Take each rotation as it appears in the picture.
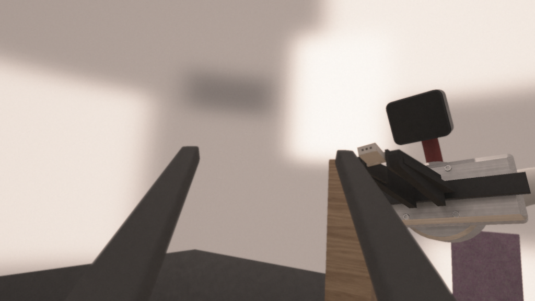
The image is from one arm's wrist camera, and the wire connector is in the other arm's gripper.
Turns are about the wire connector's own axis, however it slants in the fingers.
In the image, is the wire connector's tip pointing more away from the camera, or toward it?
toward
